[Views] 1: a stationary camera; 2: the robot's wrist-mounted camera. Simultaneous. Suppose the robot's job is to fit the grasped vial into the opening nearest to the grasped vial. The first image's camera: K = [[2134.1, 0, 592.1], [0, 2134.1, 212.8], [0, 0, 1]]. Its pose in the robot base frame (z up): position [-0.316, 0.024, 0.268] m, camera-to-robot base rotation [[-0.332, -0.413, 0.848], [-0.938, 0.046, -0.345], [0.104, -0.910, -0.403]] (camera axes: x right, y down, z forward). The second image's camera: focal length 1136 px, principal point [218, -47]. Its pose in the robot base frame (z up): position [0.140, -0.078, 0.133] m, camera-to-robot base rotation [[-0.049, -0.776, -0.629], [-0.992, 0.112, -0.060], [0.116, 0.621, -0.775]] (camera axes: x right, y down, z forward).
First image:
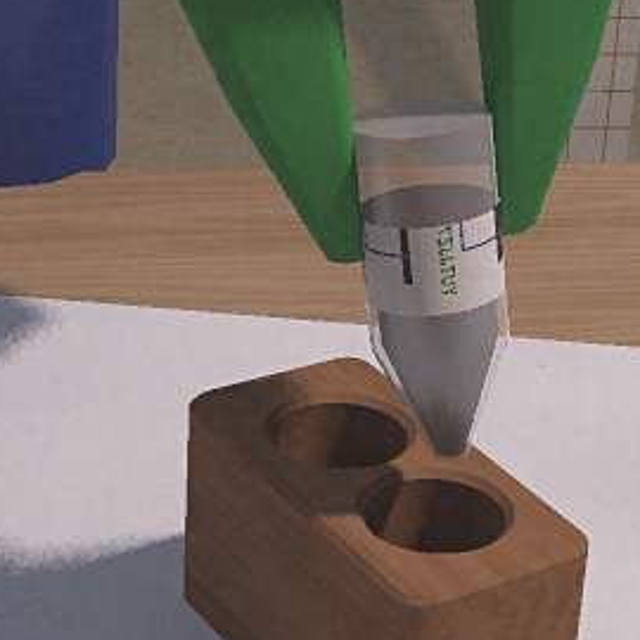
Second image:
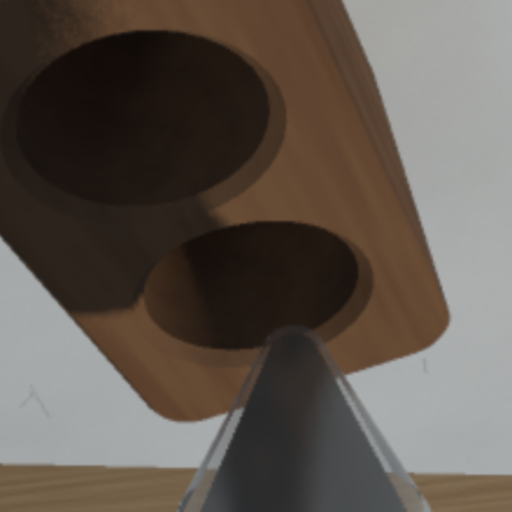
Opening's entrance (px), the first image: [435, 509]
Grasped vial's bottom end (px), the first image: [450, 454]
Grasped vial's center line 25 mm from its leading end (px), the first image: [439, 332]
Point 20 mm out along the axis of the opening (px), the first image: [443, 417]
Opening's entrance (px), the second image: [253, 298]
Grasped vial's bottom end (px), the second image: [293, 344]
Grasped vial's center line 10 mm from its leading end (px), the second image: [297, 418]
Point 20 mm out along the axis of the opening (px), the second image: [278, 452]
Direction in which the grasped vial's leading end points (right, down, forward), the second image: [0.02, -0.51, 0.86]
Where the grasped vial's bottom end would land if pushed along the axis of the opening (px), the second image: [280, 276]
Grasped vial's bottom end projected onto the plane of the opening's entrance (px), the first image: [447, 496]

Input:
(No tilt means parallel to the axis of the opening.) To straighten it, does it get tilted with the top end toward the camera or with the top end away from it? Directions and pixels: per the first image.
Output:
Top toward

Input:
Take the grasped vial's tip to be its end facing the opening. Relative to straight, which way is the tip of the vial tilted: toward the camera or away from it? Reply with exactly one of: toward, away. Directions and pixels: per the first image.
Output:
toward

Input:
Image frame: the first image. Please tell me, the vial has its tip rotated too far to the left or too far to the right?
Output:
Too far to the right.

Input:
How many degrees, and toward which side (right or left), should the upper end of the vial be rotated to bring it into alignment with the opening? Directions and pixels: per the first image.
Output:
9° to the right

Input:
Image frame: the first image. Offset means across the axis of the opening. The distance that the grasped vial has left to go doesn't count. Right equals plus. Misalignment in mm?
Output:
2.1 mm

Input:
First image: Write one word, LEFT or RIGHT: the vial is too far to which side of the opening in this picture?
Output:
RIGHT

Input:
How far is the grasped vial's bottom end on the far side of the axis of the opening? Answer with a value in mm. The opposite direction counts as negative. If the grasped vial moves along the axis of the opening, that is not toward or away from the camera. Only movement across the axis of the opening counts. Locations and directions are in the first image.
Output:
4.8
